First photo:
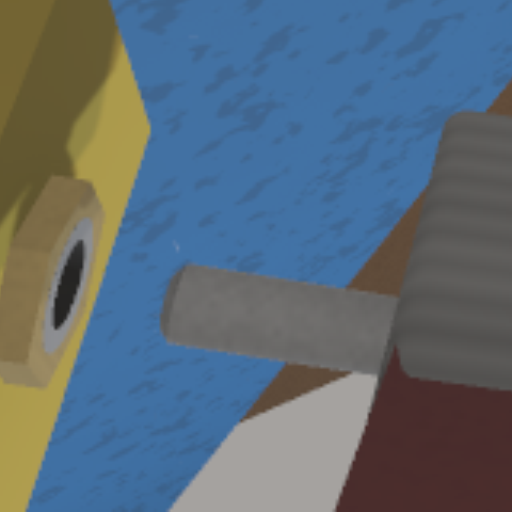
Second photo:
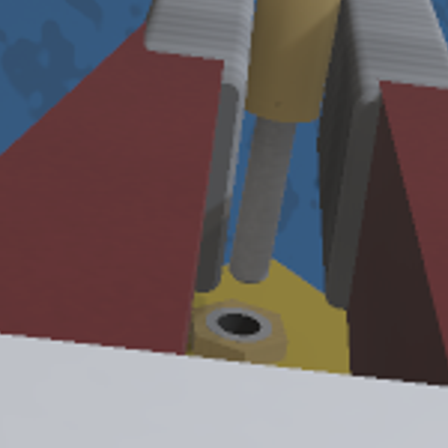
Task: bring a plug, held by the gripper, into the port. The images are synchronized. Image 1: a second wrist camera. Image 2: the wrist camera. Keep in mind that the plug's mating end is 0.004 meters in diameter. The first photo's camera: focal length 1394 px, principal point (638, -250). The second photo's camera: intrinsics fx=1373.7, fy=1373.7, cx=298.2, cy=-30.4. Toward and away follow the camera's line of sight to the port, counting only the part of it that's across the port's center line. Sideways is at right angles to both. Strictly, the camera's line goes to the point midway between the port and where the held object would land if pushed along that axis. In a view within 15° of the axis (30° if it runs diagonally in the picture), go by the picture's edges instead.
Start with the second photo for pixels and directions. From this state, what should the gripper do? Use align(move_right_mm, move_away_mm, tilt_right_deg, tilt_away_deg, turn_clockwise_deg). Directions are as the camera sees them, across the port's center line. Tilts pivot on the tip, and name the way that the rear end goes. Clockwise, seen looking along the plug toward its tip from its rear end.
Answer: align(-0.1, 0.1, -1, -1, 0)
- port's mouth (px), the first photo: (68, 284)
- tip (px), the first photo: (167, 301)
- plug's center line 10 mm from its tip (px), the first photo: (355, 331)
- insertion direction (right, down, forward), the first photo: [-0.98, -0.17, -0.06]
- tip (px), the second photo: (247, 277)
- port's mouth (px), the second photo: (238, 324)
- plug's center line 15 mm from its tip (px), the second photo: (273, 137)
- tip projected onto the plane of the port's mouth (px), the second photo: (239, 325)
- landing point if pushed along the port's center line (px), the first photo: (67, 286)
